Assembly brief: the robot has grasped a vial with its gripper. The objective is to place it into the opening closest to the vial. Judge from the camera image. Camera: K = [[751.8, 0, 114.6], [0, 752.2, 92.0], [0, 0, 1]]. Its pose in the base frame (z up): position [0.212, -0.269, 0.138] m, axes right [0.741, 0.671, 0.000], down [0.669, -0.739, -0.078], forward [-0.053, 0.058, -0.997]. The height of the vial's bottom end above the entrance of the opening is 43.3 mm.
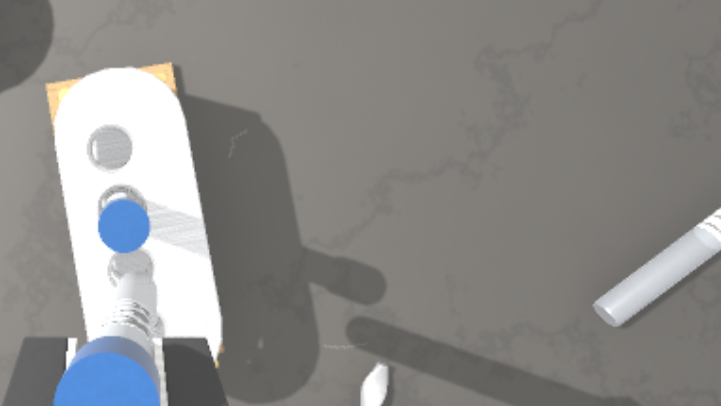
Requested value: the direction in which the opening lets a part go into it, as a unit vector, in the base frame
[0.00, 0.00, -1.00]
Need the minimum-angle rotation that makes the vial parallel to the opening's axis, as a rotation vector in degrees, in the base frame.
[0, 5, 0]
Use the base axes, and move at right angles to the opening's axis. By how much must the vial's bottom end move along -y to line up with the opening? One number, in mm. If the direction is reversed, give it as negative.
+1.4
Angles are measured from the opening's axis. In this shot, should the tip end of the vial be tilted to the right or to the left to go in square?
It should be tilted to the left.
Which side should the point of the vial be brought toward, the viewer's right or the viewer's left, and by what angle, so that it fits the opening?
The viewer's left, 3.7°
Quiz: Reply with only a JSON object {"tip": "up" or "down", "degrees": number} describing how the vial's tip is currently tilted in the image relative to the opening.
{"tip": "down", "degrees": 2.7}
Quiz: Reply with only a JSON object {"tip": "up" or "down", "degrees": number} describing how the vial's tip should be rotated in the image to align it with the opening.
{"tip": "up", "degrees": 2.7}
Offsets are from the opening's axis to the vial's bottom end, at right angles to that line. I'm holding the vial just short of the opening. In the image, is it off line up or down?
up
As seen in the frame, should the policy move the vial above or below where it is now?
Below
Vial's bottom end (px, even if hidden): [136, 292]
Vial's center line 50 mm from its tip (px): [125, 336]
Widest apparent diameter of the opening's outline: 44 px
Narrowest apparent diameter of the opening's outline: 43 px
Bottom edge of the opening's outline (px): [132, 292]
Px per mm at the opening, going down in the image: 3.6
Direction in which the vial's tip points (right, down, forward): [0.06, 0.13, 0.99]
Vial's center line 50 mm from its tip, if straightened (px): [145, 352]
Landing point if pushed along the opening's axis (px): [132, 263]
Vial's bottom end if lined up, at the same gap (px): [137, 301]
